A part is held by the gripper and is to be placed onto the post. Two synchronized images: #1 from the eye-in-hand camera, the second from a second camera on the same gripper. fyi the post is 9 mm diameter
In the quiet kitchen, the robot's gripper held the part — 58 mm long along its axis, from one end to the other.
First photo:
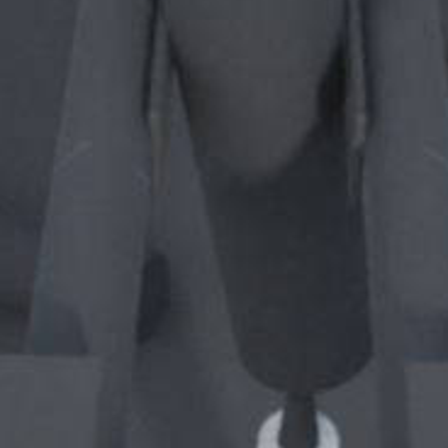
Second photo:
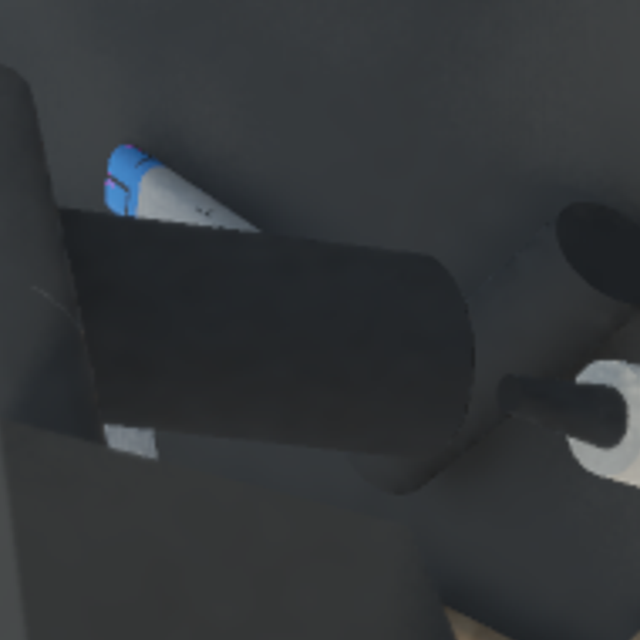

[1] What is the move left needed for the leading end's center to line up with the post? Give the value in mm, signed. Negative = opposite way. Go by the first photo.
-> 0.4
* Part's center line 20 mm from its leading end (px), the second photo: [149, 322]
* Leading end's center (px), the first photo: [307, 337]
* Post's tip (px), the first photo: [300, 391]
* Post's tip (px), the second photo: [509, 393]
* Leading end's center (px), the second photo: [420, 354]
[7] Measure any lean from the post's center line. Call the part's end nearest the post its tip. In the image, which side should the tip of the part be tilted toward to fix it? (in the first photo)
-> Left
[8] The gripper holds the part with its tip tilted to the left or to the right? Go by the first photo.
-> The tip is tilted to the right.
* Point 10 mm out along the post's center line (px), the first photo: [303, 326]
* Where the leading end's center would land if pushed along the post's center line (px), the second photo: [504, 375]
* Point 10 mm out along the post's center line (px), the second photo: [384, 363]
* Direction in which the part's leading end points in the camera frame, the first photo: [0.13, 0.76, 0.63]
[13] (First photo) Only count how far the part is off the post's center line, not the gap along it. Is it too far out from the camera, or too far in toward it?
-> Too far out from the camera, 1.3 mm.
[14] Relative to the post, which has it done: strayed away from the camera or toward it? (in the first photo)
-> away
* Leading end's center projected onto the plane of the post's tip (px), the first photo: [305, 381]
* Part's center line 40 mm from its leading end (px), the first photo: [253, 23]
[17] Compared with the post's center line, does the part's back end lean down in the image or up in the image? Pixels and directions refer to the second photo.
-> Down
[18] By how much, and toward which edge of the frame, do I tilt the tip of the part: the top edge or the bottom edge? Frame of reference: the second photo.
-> 6° toward the bottom edge
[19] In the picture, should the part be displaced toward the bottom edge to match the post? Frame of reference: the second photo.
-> Yes
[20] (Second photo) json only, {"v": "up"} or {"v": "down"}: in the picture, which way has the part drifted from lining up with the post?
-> {"v": "up"}
